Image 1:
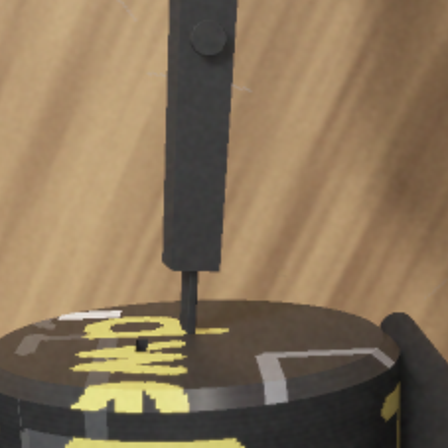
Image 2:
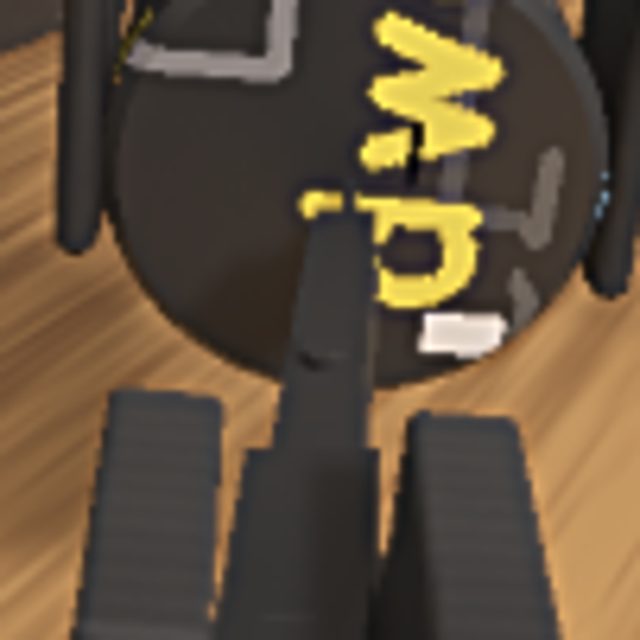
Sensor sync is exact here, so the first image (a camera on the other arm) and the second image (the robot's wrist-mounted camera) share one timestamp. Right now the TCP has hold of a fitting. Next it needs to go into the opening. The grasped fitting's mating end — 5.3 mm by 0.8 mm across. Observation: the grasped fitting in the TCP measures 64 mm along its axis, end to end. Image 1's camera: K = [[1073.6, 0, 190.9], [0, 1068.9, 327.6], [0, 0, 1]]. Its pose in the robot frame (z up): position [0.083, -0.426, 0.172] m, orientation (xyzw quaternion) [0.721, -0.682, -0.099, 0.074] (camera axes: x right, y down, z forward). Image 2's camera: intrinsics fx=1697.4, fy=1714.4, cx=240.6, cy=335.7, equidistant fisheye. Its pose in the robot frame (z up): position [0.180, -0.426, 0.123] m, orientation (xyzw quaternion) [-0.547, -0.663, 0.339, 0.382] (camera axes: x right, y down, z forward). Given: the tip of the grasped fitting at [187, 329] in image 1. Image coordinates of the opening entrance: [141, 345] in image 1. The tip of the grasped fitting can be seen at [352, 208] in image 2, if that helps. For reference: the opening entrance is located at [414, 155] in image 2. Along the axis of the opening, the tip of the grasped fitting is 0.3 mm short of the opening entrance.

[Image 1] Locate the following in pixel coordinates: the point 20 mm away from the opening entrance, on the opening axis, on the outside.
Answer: [130, 132]
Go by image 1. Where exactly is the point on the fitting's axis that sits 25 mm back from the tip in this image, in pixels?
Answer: [199, 72]
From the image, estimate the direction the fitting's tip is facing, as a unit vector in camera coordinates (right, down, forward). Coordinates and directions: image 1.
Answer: [-0.05, 0.98, 0.17]
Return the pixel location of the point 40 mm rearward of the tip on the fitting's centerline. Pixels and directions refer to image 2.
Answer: [314, 525]
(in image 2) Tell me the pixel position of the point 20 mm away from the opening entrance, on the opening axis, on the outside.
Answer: [434, 277]
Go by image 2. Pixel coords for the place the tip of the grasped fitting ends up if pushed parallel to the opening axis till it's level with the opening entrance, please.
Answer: [351, 207]
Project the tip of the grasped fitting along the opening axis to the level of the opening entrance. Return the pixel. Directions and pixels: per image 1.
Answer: [187, 332]
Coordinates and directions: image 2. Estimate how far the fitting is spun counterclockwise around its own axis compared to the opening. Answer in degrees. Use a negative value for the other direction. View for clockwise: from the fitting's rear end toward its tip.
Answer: 8.1
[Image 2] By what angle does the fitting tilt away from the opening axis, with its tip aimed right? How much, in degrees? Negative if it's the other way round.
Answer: 5.4
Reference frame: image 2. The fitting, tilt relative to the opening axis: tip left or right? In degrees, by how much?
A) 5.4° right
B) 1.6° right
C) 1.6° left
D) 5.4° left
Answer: A
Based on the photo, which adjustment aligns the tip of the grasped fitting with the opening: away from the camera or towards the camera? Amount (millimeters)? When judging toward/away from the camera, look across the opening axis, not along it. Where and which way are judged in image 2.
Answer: Towards, 3.8 mm
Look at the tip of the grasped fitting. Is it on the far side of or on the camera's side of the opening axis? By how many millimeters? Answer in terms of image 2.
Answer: Far side, 3.8 mm
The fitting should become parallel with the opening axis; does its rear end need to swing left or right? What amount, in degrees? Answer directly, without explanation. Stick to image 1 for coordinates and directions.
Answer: Left, 5.1°
